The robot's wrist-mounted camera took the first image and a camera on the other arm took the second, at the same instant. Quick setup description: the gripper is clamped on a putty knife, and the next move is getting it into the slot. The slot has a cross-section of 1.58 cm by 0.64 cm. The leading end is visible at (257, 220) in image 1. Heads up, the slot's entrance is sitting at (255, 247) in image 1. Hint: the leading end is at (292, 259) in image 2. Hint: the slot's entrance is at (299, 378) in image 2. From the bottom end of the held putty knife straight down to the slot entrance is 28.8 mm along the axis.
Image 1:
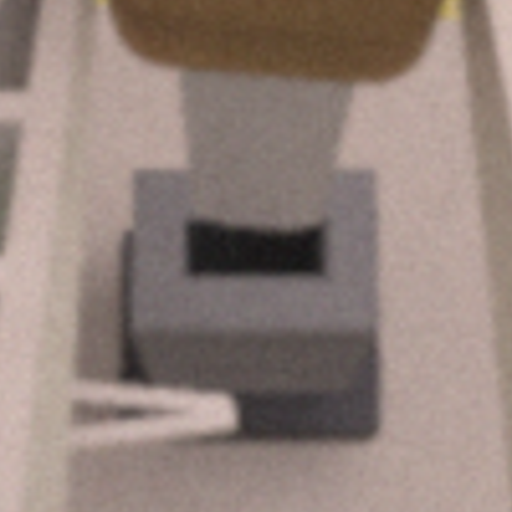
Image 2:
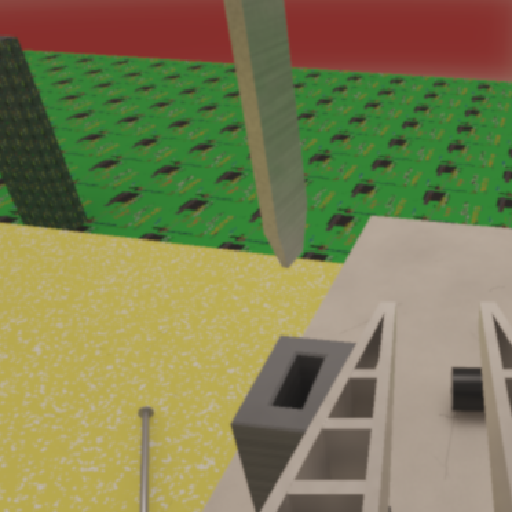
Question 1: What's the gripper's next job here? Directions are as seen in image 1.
Turn the putty knife 5° counterclockwise, as seen from its back end. Shift the putty knife 2 mm up in the image. Then guide it straight in.
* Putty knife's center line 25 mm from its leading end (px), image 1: (260, 165)
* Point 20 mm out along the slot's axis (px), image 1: (257, 212)
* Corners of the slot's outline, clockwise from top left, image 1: (184, 218), (325, 218), (326, 275), (184, 275)
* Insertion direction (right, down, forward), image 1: [0.00, 0.33, 0.94]
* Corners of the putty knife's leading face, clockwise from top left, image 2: (296, 250), (302, 251), (288, 268), (282, 267)
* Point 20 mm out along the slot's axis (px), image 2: (286, 299)
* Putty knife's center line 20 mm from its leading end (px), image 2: (276, 145)
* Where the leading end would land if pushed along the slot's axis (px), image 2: (310, 380)
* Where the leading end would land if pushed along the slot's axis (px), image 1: (253, 269)
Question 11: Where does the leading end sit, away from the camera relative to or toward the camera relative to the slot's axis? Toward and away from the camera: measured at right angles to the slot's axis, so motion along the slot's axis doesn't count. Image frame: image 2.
Toward
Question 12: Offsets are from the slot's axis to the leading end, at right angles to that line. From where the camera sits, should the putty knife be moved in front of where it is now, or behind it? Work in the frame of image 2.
behind
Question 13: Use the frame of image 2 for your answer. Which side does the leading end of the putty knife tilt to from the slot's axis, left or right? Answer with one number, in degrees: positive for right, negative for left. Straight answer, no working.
0
